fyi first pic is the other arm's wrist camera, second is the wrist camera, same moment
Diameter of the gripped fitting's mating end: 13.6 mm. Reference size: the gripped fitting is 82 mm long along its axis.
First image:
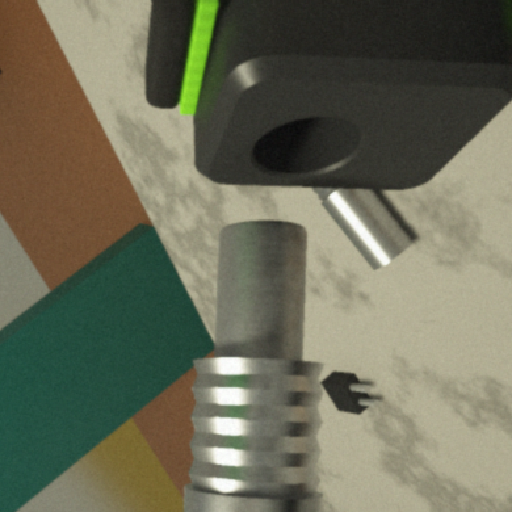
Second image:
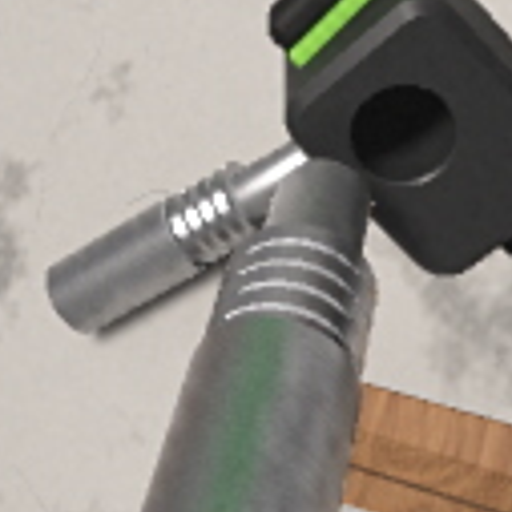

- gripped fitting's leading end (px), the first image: (262, 230)
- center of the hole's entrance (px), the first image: (306, 149)
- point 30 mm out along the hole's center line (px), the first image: (320, 351)
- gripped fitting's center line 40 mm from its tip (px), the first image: (253, 483)
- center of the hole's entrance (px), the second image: (403, 136)
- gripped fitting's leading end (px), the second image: (324, 198)
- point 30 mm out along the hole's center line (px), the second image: (420, 236)
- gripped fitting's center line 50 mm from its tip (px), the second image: (261, 436)
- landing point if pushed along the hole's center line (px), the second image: (322, 177)
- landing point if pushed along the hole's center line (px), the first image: (260, 192)
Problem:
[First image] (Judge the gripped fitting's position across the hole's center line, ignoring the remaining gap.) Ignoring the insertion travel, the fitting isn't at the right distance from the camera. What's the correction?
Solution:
Bring it closer to the camera.
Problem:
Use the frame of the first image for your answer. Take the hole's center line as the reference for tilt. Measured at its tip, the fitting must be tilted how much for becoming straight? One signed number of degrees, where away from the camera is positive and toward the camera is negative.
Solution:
+11°
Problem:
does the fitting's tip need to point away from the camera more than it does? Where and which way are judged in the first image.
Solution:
yes
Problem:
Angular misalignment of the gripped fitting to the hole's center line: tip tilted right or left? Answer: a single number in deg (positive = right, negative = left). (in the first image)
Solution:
+5
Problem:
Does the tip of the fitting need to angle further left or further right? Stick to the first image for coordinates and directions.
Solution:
Further left
